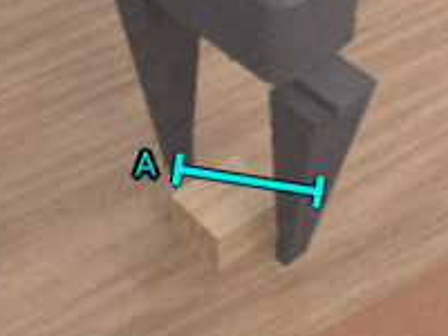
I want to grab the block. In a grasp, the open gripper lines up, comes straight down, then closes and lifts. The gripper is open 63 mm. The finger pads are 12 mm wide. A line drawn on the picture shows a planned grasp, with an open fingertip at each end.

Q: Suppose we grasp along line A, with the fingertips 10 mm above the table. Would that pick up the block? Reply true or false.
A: false
